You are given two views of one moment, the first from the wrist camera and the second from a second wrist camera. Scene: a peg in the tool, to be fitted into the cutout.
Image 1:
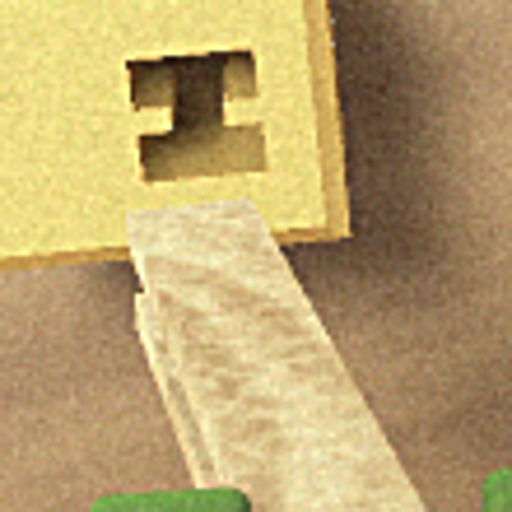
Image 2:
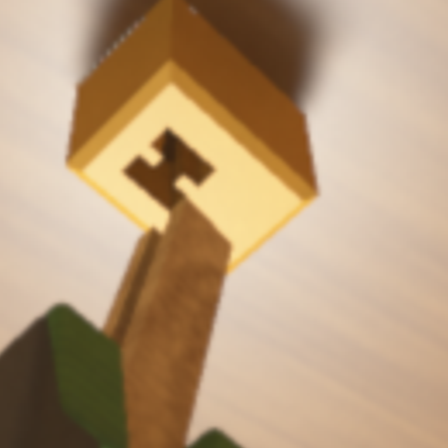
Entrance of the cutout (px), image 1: [197, 116]
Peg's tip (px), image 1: [193, 263]
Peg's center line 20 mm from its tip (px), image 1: [244, 376]
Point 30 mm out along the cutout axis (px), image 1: [181, 257]
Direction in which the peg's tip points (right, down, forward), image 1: [-0.23, -0.43, 0.87]
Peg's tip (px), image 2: [185, 240]
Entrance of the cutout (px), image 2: [168, 170]
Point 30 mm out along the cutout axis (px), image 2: [166, 293]
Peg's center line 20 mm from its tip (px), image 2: [162, 314]
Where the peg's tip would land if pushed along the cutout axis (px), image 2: [185, 154]
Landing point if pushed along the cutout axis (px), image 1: [203, 159]
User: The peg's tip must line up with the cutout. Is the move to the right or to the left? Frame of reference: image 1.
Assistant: Left
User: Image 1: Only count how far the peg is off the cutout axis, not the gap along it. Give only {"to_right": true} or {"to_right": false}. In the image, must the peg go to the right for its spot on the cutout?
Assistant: {"to_right": false}
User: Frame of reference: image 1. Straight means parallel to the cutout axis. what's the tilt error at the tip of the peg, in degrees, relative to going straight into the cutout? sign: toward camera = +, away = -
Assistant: -2°
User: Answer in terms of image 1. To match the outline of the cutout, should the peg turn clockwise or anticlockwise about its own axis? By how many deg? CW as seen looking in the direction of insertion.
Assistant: Anticlockwise, 2°
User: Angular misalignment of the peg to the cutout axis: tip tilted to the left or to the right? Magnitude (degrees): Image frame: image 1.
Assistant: Left, 10°
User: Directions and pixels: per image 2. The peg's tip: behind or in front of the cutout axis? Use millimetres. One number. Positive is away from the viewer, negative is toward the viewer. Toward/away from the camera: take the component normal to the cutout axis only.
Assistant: -2
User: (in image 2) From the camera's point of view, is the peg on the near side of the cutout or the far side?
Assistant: The near side.
